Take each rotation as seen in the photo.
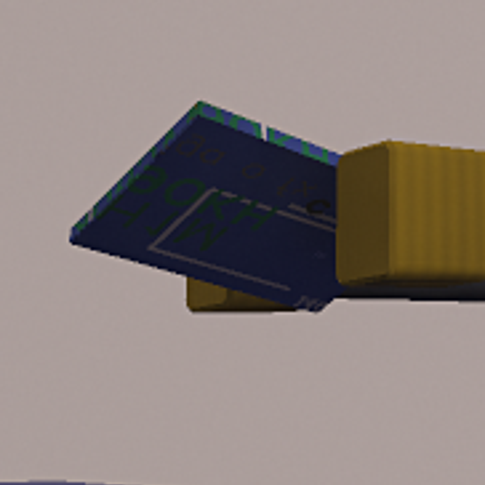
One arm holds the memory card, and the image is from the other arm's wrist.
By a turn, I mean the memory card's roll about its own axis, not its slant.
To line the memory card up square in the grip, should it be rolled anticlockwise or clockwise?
Clockwise

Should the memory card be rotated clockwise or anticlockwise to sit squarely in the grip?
Clockwise
